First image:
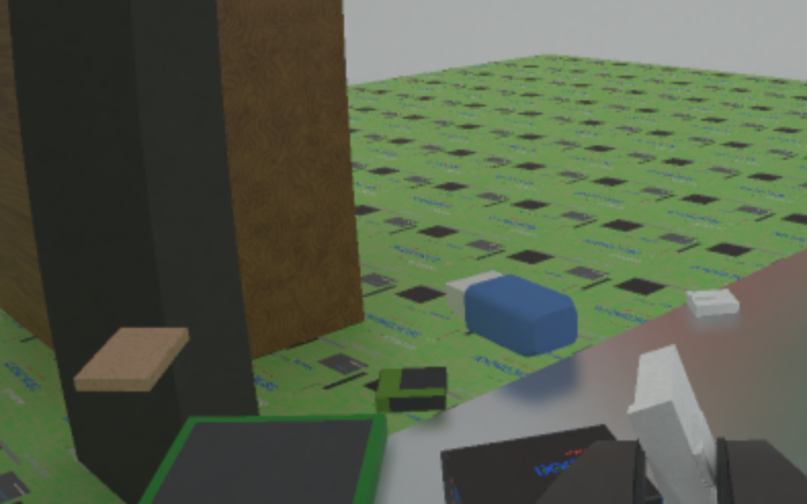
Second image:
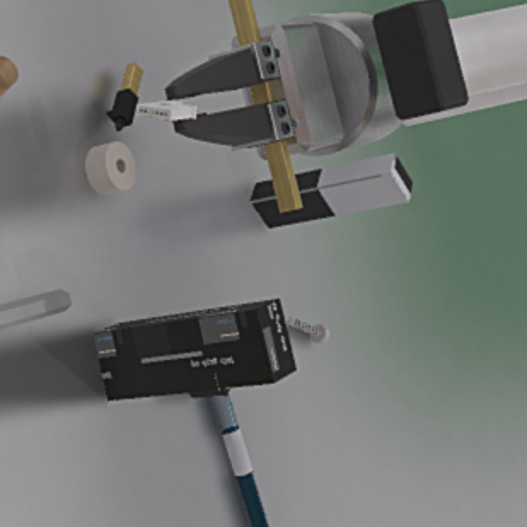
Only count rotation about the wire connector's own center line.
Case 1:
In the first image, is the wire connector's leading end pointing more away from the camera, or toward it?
away
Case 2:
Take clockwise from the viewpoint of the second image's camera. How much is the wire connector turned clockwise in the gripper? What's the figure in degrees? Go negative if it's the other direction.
19.9
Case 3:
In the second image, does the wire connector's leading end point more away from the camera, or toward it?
toward
